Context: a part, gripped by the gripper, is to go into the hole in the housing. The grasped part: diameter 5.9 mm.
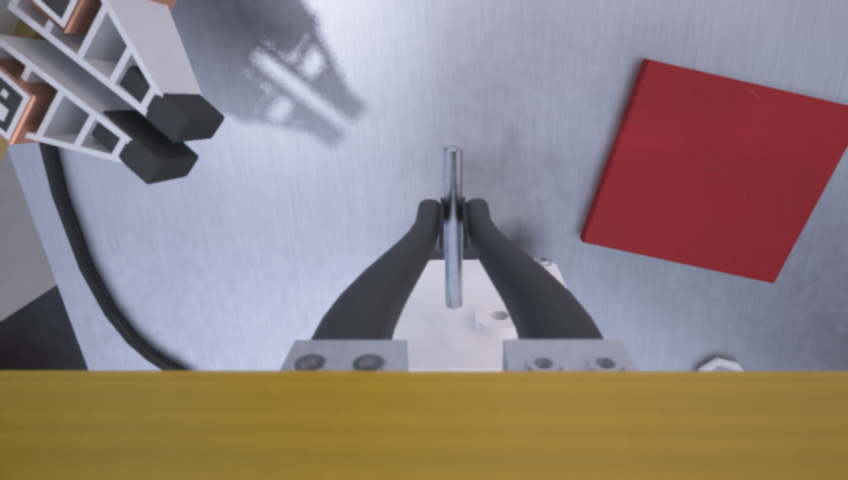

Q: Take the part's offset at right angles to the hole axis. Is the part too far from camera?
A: No
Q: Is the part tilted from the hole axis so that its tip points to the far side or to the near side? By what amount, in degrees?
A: far side, 2.1°
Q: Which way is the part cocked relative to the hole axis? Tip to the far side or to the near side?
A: far side
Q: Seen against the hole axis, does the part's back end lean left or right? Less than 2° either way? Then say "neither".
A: neither
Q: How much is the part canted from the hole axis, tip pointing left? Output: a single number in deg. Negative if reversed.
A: +0.4
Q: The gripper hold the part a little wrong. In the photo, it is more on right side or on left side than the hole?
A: Left side
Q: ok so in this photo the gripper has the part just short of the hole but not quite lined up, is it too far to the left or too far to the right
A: too far to the left
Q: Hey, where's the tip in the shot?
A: (453, 305)
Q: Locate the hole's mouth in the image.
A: (499, 315)
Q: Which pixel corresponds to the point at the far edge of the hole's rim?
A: (499, 310)
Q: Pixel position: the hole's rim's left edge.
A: (490, 315)
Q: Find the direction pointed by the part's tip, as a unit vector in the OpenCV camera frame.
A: [0.03, 0.91, 0.41]
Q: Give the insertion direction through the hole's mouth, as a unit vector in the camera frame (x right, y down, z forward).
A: [0.03, 0.93, 0.38]
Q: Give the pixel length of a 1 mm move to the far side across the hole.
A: 1.4
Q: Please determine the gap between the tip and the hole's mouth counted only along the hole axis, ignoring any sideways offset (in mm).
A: 7 mm
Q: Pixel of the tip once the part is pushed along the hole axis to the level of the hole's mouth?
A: (454, 322)
